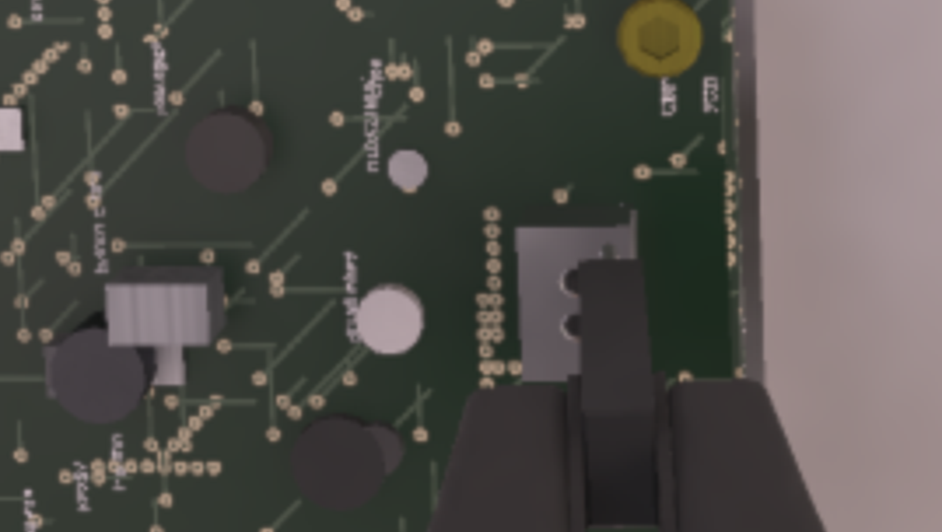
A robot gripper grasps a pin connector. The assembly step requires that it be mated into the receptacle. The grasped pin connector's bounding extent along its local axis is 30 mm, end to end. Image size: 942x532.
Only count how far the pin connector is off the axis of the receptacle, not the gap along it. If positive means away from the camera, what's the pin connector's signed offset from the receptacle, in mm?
-5 mm
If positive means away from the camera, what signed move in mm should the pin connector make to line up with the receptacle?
+5 mm
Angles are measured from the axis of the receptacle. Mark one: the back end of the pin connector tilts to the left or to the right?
right
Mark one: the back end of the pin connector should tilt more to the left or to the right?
left
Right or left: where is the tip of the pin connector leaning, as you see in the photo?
left
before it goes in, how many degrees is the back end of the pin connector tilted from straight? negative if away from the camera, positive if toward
-6°
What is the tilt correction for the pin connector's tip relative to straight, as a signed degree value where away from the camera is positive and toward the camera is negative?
+6°
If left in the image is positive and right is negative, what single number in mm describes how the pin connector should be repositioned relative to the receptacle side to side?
+2 mm
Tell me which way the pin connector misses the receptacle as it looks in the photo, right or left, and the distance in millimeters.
Right, 2 millimeters
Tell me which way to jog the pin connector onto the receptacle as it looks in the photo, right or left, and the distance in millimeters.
Left, 2 millimeters
